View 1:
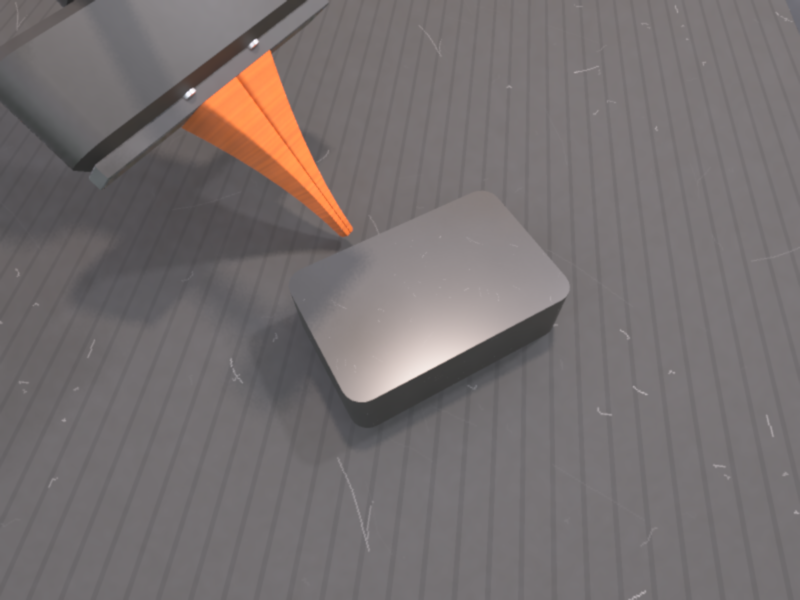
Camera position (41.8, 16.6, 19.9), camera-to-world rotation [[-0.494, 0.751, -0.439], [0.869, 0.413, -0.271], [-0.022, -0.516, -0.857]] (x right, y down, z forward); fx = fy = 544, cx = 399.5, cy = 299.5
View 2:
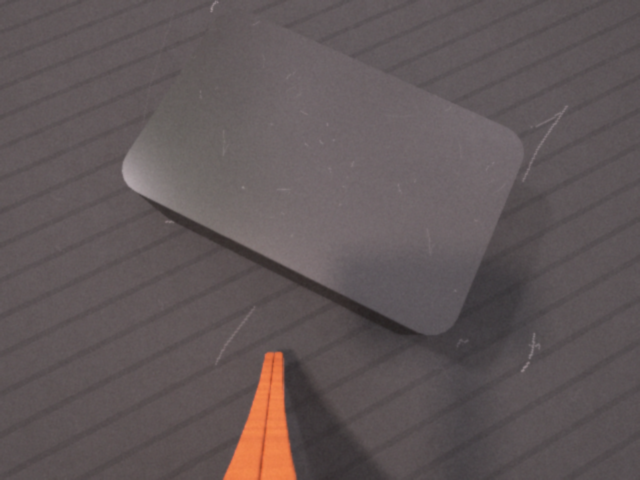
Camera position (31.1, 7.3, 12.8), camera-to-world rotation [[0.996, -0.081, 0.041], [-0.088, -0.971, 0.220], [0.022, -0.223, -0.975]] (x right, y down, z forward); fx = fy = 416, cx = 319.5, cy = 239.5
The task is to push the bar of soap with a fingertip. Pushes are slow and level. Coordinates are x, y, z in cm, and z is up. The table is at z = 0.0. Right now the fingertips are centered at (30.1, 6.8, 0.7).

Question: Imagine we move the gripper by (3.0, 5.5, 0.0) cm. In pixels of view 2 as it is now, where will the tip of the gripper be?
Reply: (358, 165)

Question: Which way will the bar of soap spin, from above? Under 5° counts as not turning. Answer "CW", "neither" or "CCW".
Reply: CCW

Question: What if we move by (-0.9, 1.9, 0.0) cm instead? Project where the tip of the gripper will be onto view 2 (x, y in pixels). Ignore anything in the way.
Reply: (239, 291)
